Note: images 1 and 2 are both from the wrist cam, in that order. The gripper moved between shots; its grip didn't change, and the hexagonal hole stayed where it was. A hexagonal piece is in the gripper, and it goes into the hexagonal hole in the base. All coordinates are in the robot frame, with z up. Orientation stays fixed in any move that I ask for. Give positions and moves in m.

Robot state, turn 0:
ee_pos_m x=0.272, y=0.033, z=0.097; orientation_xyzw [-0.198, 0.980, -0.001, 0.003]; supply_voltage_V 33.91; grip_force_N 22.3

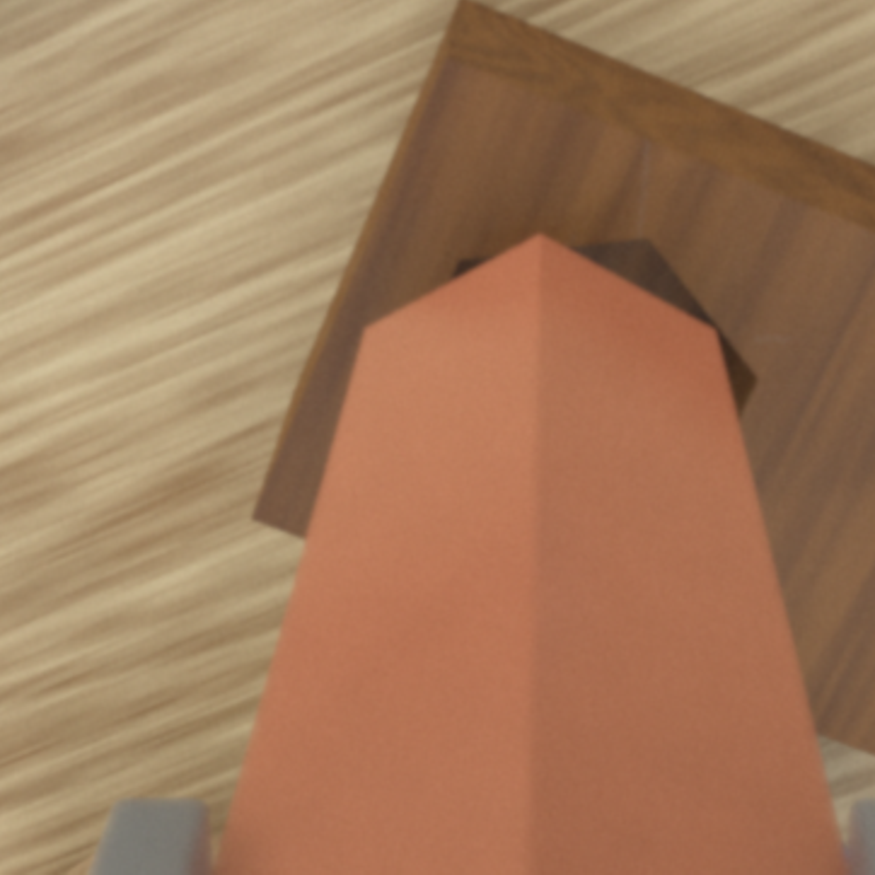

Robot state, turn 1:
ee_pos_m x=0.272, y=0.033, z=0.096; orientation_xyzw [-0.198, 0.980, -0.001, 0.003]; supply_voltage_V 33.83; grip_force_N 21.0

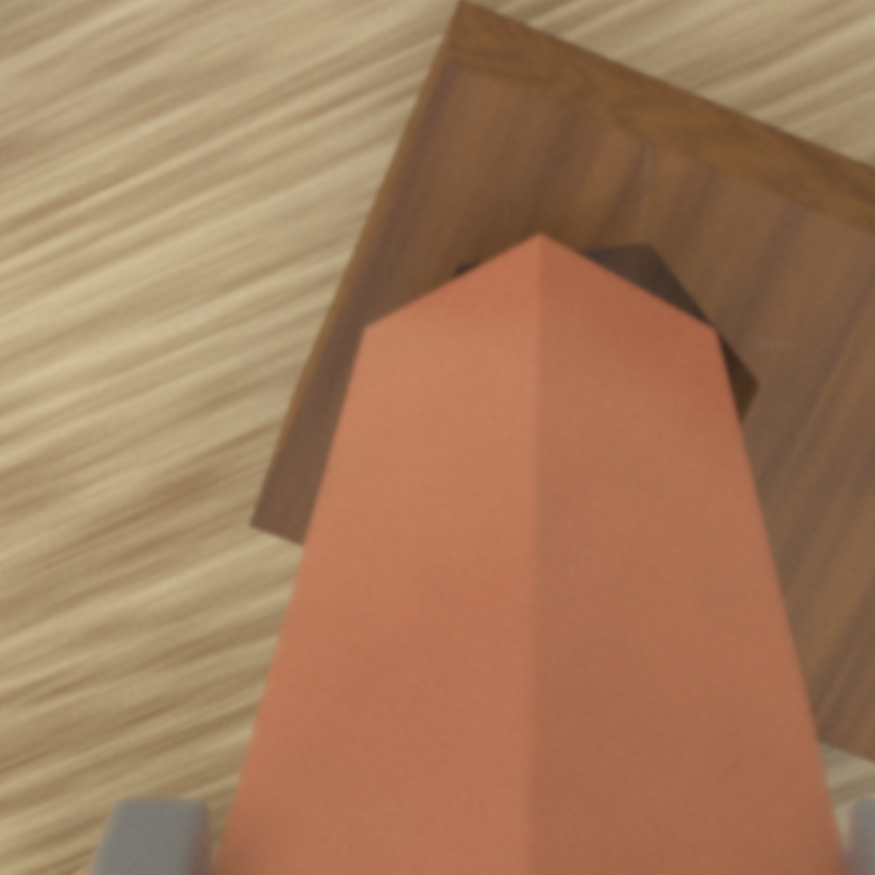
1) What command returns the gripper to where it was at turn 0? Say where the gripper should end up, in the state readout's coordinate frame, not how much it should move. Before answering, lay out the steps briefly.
Now at x=0.272, y=0.033, z=0.096
Move by x=0.000, y=0.000, z=0.001
x: 0.272 + 0.000 = 0.272
y: 0.033 + 0.000 = 0.033
z: 0.096 + 0.001 = 0.097
So: x=0.272, y=0.033, z=0.097
